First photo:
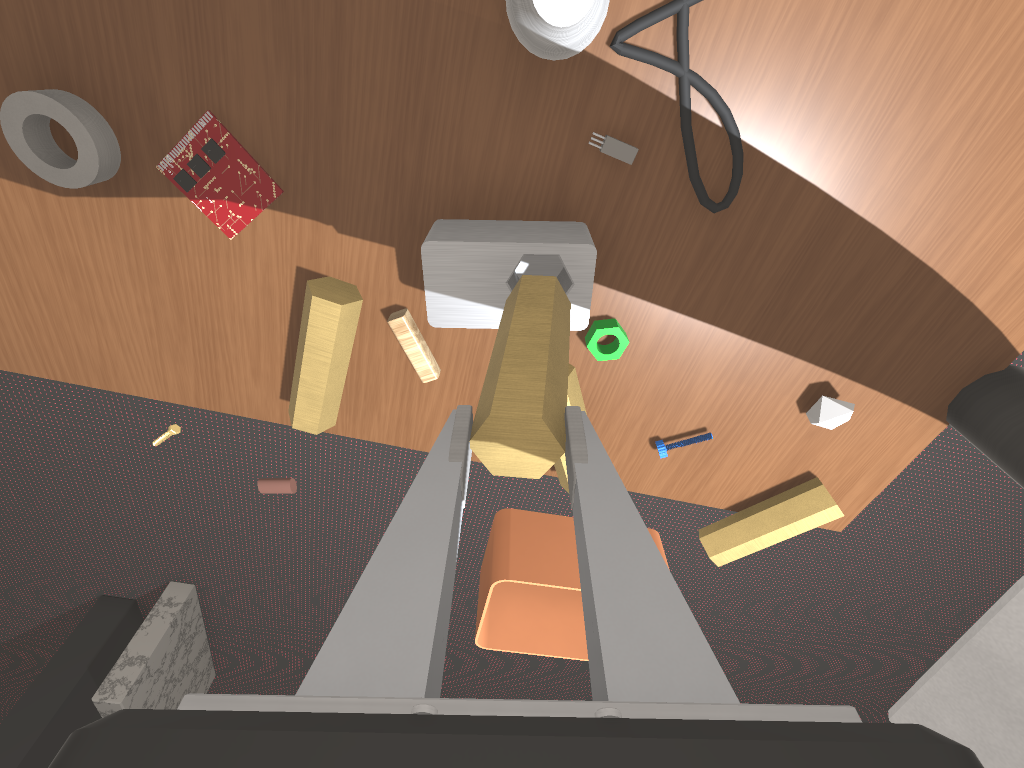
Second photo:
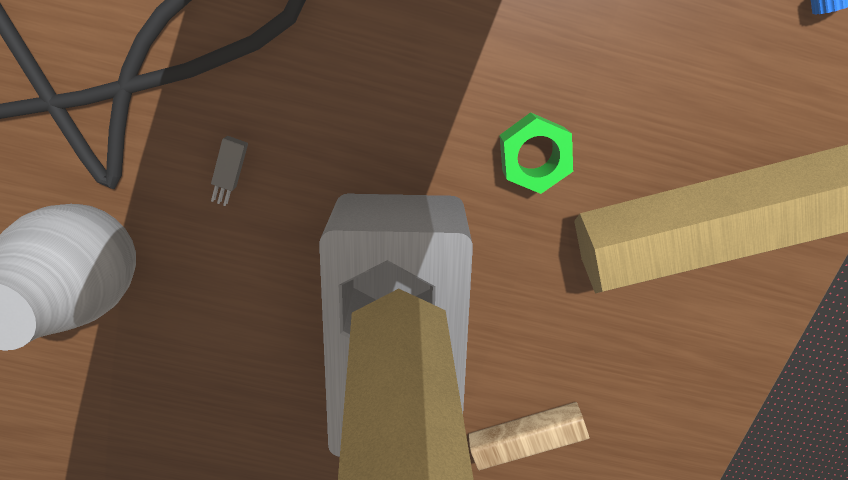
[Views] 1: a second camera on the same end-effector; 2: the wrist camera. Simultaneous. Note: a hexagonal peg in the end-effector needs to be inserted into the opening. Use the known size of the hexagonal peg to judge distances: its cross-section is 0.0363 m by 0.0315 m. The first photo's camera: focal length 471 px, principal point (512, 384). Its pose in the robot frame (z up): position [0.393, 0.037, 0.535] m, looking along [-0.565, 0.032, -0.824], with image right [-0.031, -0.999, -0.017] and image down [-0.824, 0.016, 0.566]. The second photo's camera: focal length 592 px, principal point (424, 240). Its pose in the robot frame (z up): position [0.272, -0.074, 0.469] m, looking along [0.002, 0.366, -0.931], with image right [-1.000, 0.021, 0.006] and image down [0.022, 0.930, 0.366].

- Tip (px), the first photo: (538, 301)
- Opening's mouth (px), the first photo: (540, 283)
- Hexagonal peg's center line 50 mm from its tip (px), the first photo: (530, 351)
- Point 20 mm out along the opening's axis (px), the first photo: (541, 298)
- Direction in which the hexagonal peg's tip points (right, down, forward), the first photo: [0.12, -0.61, 0.79]
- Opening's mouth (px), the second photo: (387, 310)
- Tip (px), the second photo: (399, 333)
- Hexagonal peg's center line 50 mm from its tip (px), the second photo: (403, 444)
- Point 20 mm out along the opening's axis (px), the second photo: (384, 339)
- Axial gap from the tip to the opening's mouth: 14 mm
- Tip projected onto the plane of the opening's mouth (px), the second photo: (400, 313)
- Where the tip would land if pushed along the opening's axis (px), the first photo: (537, 291)

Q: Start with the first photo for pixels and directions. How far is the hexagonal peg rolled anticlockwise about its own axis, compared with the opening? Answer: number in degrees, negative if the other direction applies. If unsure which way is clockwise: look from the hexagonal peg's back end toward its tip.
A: +1

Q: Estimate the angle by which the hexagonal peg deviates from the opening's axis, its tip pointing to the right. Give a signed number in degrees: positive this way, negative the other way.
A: +6

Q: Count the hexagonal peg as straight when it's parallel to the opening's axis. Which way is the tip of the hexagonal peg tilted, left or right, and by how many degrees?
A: Right, 6 degrees

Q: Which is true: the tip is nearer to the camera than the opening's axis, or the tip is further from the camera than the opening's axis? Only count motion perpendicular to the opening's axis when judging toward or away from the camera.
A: Further

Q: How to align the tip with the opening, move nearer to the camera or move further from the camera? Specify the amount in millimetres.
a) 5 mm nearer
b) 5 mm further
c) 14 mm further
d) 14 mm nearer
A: a

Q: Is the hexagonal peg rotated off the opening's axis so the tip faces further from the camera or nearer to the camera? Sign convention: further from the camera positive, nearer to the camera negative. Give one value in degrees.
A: -3

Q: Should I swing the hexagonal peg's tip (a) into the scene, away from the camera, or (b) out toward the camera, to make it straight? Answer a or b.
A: a

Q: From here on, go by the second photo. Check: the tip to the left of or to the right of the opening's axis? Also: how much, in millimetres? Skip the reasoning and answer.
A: Right, 5 mm

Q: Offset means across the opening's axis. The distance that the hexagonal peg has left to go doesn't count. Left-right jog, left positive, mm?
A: 5 mm
